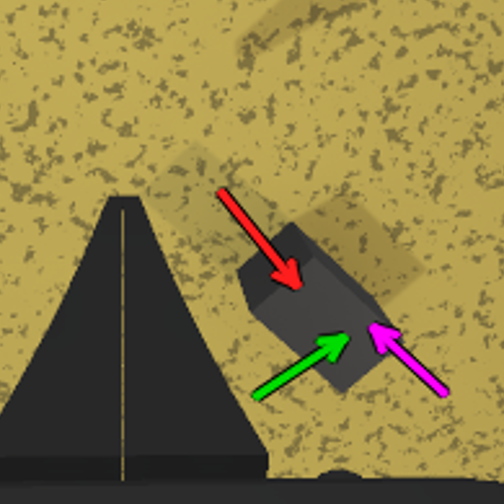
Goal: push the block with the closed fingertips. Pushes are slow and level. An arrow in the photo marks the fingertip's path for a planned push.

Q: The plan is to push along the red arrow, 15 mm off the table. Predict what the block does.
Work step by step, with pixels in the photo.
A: The push goes from [221, 192] to [296, 284].
In the photo, it goes mostly down.
The center of mass is at [316, 304]. Projected to the push's height, it's at [322, 316].
The push's line passes through the center of mass.
Pushing down, through the center of mass, slides it with almost no turn.
Answer: It slides along with almost no turn.
